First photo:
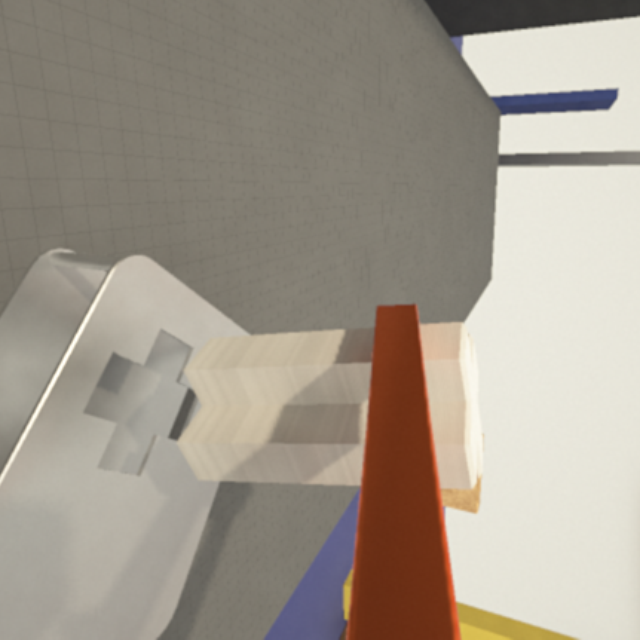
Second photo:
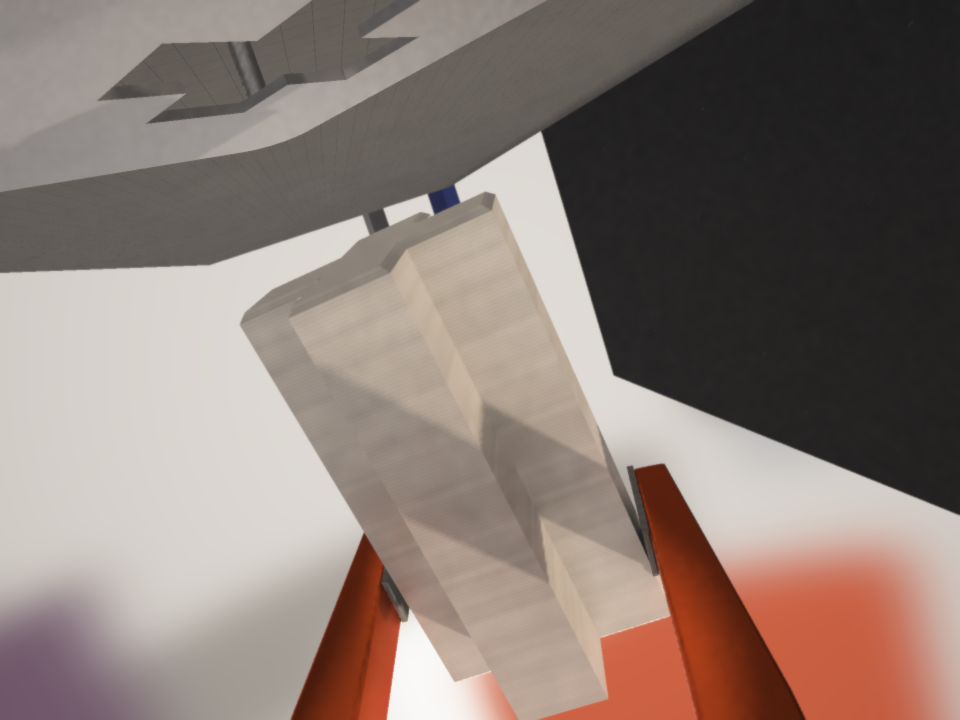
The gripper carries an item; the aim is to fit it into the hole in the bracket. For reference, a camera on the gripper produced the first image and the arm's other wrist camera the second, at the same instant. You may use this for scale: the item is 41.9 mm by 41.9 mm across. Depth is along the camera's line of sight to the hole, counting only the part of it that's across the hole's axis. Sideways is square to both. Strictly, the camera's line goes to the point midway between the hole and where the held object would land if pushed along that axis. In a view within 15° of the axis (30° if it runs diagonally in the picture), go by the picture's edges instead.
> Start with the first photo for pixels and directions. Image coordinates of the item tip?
(220, 406)
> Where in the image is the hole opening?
(150, 401)
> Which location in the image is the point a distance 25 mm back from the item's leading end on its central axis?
(293, 405)
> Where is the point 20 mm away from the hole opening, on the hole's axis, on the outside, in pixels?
(198, 411)
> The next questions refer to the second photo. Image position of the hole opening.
(274, 65)
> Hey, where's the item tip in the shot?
(367, 250)
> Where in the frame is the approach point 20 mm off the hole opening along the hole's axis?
(322, 198)
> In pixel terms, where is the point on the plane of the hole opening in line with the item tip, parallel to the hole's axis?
(298, 57)
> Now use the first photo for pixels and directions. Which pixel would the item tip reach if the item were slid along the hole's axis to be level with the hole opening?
(147, 392)
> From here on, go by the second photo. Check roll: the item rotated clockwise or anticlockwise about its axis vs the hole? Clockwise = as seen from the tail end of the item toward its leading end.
clockwise
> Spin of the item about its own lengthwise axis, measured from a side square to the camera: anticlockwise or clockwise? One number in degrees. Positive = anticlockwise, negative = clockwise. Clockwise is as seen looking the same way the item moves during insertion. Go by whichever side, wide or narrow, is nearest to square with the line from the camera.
16
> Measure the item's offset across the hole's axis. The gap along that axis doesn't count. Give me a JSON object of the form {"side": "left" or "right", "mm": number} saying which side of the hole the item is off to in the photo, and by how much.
{"side": "right", "mm": 3.7}
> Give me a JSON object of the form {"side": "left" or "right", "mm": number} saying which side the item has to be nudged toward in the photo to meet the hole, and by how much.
{"side": "left", "mm": 3.7}
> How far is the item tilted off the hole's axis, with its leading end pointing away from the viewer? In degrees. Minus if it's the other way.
-6
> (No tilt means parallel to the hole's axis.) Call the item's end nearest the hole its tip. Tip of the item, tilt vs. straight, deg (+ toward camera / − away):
6°
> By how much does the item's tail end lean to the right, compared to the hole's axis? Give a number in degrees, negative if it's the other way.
8
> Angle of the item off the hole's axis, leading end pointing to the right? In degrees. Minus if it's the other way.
-8
